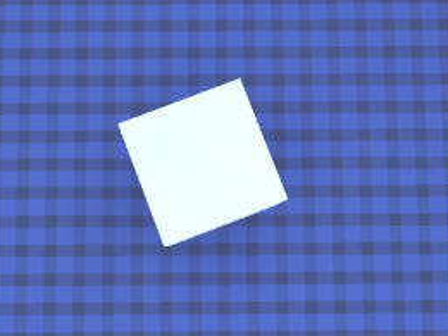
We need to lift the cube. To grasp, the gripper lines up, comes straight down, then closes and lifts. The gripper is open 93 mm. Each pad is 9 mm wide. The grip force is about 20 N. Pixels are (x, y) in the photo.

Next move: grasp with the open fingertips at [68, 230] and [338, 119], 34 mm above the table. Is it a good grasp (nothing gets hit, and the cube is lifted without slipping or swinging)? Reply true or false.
true
